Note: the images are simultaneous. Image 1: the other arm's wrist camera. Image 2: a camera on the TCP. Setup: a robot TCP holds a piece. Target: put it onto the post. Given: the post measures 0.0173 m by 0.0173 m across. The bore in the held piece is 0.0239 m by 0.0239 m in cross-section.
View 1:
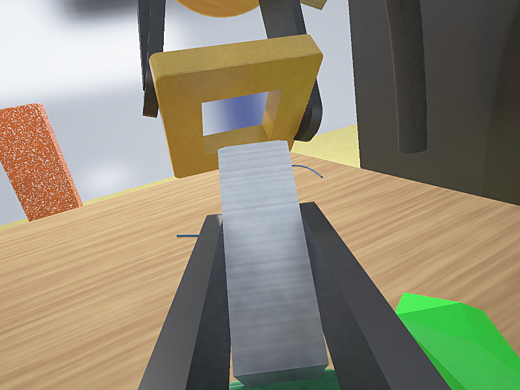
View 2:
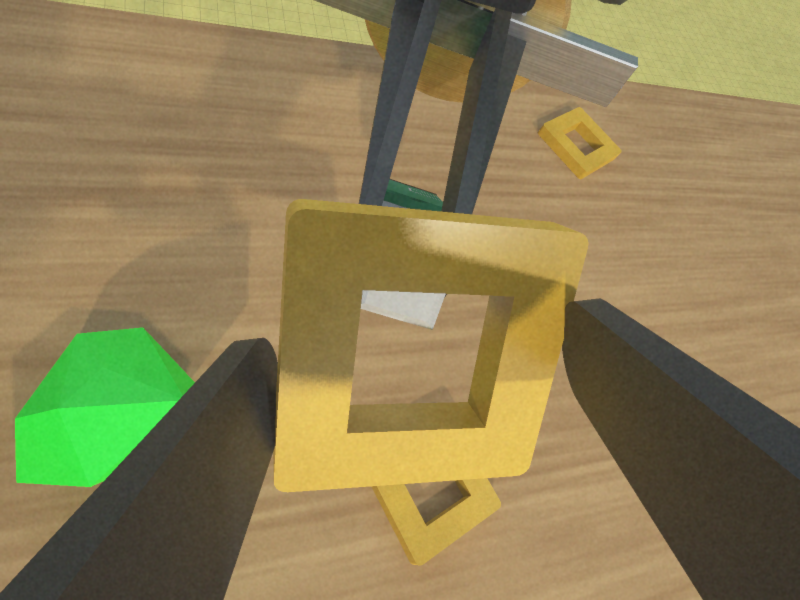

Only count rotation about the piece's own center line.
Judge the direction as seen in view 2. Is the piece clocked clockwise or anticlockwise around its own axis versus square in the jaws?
Clockwise
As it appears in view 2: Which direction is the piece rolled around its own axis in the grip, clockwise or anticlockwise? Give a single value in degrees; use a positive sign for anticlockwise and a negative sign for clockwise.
-15
